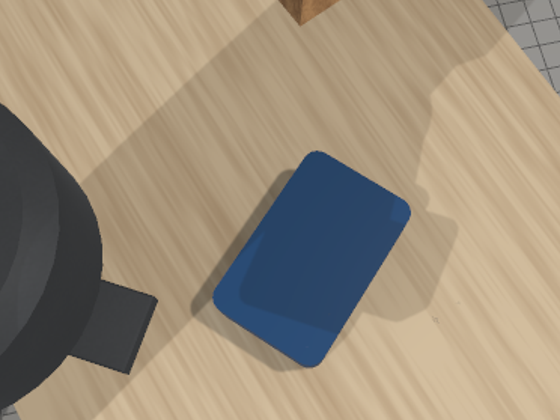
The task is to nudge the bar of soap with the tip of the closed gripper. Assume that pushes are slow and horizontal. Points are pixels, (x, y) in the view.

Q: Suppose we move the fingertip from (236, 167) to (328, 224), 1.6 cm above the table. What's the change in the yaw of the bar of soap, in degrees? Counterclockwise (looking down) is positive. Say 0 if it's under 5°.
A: -27

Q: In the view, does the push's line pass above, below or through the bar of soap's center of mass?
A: Above it

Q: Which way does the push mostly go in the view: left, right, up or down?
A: right
